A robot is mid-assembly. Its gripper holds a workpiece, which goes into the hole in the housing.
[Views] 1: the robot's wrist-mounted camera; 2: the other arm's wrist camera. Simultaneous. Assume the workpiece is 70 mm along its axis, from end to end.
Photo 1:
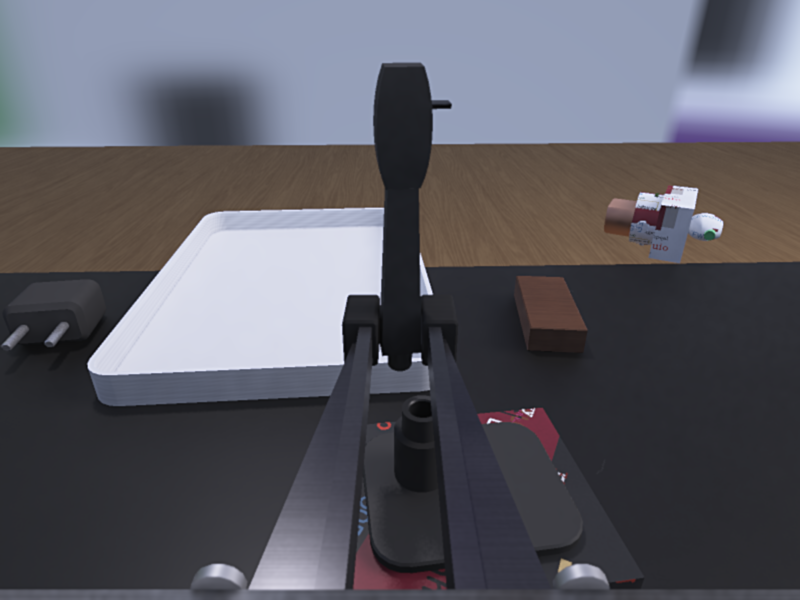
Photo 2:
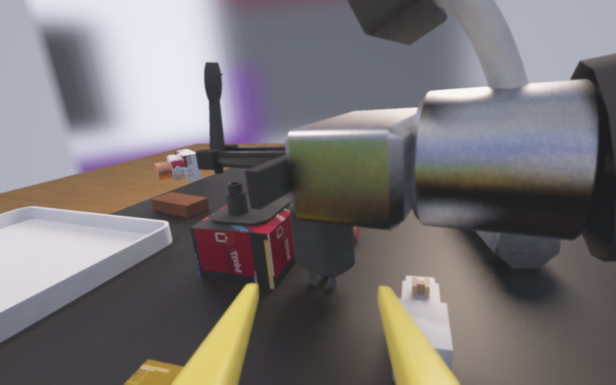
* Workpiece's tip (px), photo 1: (399, 363)
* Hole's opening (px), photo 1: (422, 408)
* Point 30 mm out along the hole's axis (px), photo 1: (425, 300)
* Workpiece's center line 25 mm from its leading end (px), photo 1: (400, 279)
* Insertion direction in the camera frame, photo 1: [0.00, 0.89, 0.46]
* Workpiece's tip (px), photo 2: (219, 172)
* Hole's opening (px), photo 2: (234, 183)
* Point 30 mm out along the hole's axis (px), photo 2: (227, 139)
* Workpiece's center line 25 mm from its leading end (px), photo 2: (216, 135)
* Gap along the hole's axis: 8.6 mm
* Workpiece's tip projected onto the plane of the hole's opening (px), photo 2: (221, 185)
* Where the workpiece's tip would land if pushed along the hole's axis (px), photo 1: (399, 391)
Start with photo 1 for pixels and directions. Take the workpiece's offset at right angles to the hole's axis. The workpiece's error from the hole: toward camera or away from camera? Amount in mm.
Away from camera, 6.7 mm.
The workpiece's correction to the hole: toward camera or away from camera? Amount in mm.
Toward camera, 6.7 mm.
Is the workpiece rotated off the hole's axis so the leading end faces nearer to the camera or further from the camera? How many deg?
7° further
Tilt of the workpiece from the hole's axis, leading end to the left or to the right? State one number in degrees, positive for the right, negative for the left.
-1
